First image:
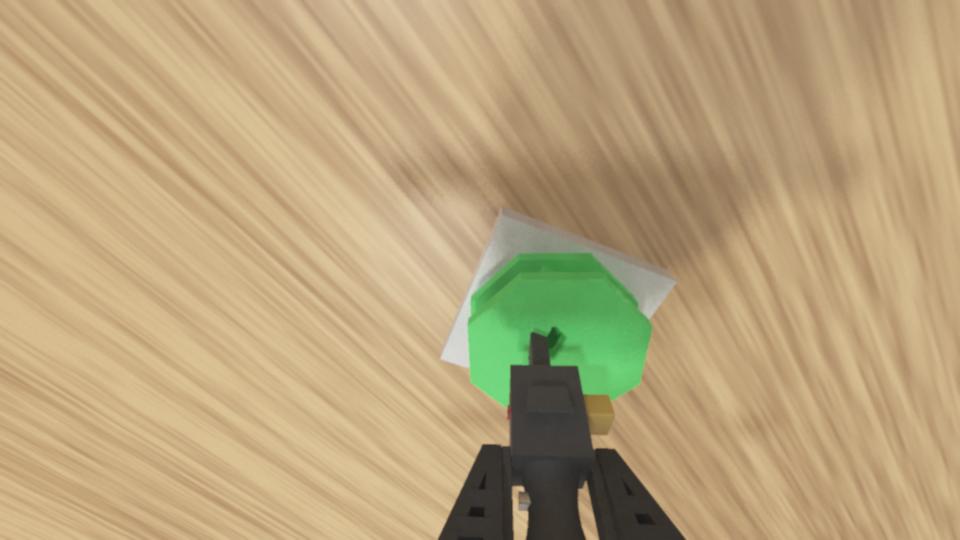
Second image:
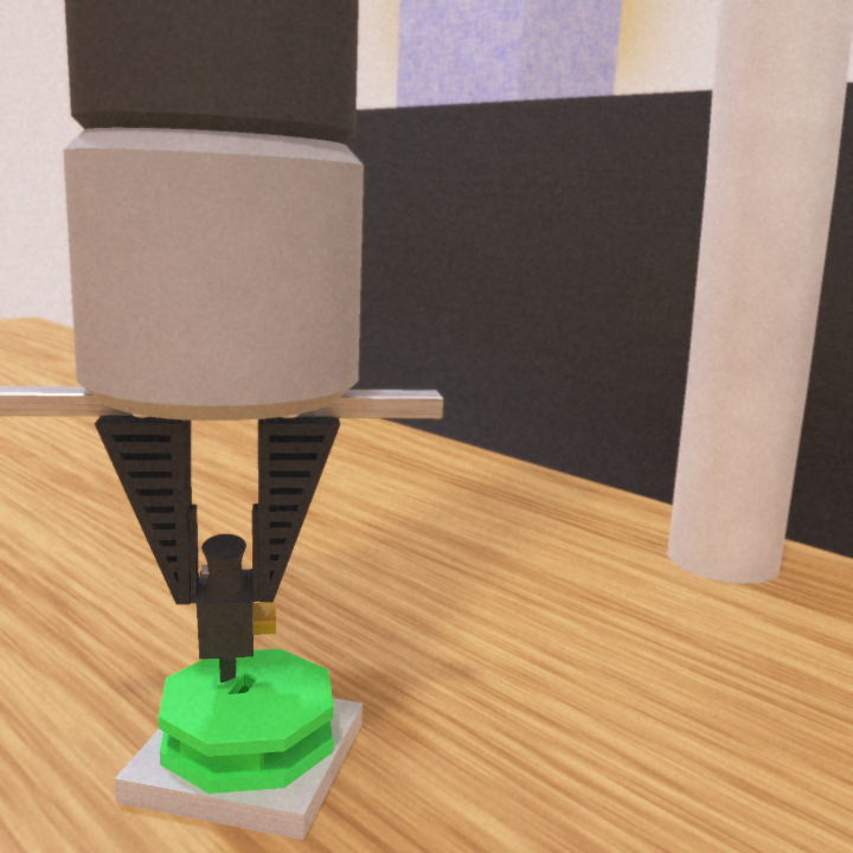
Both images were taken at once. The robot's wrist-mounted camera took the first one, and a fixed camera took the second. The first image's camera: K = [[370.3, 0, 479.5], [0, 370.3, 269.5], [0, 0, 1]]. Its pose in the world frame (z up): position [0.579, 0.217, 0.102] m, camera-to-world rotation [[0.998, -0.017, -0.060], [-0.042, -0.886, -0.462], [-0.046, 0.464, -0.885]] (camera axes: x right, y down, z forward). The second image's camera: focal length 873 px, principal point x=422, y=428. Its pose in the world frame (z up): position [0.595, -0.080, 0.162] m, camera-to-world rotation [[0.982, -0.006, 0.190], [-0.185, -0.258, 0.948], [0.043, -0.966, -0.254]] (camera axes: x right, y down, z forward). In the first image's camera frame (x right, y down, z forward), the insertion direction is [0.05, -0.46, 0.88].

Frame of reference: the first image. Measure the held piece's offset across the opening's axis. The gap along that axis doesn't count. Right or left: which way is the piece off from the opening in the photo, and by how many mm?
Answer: Left, 4 mm
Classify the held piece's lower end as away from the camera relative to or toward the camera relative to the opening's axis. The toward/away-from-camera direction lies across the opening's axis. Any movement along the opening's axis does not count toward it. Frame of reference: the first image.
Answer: Toward
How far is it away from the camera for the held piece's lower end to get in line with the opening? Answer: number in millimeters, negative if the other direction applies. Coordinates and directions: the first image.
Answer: 4
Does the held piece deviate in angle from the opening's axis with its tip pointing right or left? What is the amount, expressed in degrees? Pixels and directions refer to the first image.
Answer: 3° right
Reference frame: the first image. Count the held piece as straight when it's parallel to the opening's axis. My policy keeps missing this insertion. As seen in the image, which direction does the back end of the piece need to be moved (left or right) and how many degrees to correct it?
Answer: Right, 3 degrees
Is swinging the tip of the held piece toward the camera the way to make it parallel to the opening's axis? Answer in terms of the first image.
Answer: No
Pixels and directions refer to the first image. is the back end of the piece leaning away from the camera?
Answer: yes
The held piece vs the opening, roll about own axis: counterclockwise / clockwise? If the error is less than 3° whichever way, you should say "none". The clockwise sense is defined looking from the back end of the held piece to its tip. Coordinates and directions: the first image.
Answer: Counterclockwise
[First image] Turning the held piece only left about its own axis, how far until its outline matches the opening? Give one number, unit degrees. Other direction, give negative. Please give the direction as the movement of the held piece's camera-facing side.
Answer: -22
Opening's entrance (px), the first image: x=552, y=345
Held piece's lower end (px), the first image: x=537, y=345
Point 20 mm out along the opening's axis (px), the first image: x=564, y=405
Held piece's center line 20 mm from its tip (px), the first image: x=544, y=419
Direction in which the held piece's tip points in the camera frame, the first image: [0.04, -0.65, 0.76]
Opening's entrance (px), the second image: x=243, y=684
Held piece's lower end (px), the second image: x=228, y=669
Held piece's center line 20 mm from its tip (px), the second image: x=226, y=616
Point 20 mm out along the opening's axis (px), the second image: x=242, y=621
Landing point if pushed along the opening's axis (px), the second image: x=228, y=679
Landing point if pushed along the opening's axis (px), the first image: x=536, y=337
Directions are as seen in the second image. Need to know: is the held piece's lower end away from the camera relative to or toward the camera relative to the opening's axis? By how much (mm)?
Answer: 3 mm away
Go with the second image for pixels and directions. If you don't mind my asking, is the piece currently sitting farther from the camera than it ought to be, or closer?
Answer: farther
